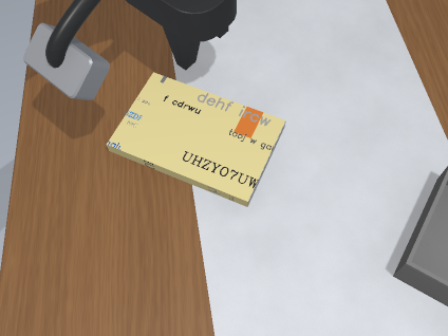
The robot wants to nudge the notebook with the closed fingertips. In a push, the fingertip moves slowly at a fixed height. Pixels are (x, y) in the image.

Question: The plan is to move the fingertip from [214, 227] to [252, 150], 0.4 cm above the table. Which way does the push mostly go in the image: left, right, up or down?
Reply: up

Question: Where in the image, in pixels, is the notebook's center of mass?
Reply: [197, 135]

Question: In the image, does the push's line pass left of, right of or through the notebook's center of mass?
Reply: Right of it

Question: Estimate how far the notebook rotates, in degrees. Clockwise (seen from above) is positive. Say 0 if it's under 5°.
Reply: -32
